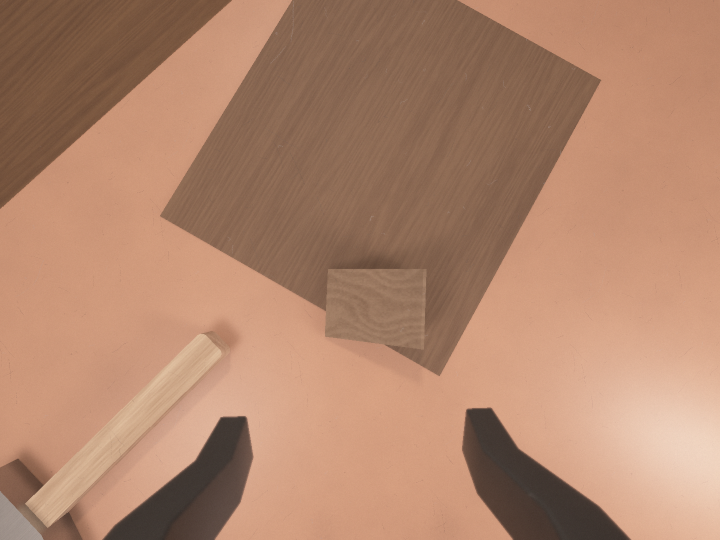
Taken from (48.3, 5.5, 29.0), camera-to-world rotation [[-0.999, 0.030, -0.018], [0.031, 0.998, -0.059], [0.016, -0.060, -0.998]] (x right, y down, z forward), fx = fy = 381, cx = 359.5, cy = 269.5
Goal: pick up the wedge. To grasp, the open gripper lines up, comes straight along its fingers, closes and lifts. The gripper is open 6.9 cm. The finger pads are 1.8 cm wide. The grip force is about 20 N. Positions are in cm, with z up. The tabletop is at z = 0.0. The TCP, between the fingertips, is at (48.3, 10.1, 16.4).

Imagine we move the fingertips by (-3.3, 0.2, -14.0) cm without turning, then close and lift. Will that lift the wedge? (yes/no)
no
